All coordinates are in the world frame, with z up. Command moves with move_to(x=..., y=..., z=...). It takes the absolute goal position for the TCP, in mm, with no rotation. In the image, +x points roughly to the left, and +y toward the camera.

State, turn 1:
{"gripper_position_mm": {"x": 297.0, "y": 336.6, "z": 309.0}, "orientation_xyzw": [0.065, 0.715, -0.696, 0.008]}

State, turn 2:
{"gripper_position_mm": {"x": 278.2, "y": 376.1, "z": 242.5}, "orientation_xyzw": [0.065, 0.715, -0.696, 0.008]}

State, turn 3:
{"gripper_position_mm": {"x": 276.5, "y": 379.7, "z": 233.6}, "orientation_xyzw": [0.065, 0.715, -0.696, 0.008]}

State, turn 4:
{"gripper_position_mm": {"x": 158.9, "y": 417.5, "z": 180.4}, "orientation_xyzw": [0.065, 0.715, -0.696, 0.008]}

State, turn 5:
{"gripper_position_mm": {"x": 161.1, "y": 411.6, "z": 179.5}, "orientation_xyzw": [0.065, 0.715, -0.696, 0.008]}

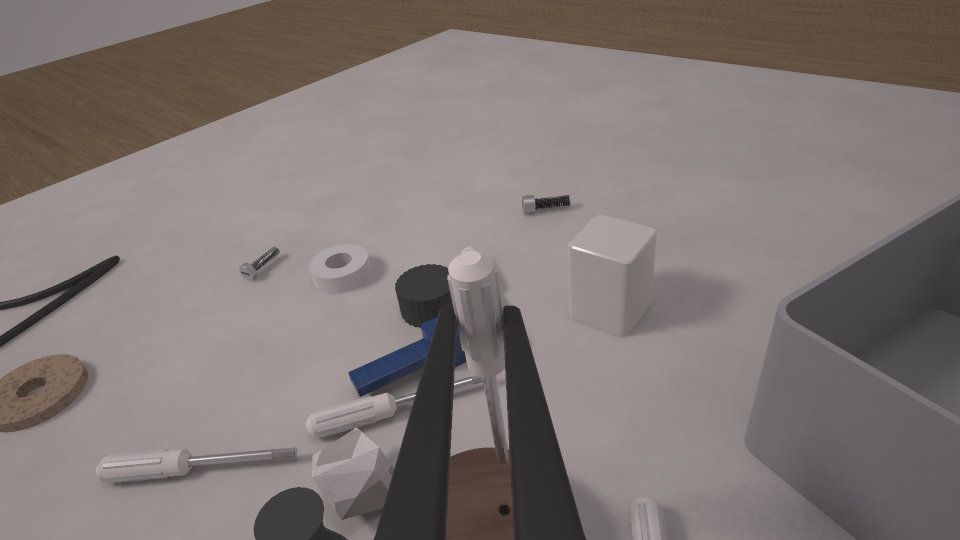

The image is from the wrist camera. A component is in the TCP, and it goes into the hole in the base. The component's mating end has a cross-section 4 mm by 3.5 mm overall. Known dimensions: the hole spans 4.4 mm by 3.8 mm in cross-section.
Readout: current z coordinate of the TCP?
179.5
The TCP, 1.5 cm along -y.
move_to(x=161.1, y=396.6, z=179.5)
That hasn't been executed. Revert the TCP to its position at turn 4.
move_to(x=158.9, y=417.5, z=180.4)
